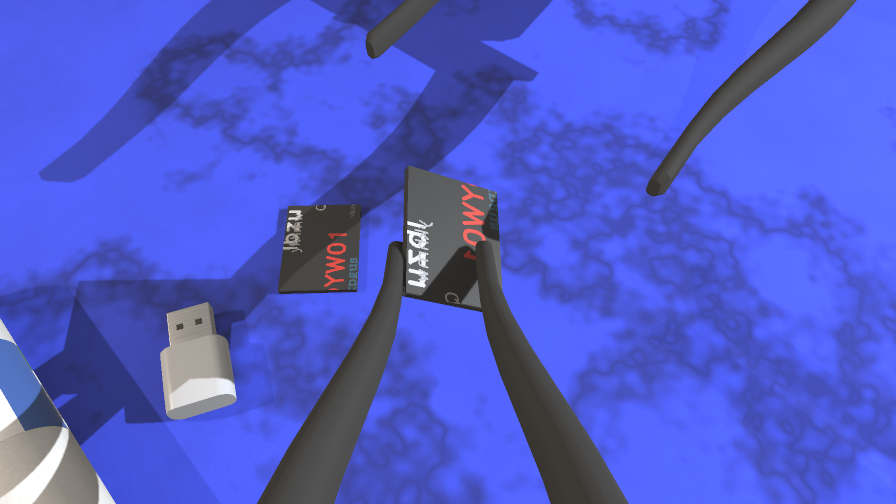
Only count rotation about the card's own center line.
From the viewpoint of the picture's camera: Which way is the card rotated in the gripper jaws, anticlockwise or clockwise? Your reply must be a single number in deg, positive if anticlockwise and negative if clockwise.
-28
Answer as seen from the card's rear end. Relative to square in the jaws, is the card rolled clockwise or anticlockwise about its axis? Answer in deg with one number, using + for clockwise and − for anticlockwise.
28
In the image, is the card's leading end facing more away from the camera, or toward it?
away
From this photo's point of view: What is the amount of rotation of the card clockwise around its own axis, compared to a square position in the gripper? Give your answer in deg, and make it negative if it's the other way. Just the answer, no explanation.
28
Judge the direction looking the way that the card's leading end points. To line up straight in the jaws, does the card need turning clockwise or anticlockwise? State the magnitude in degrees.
28 degrees anticlockwise
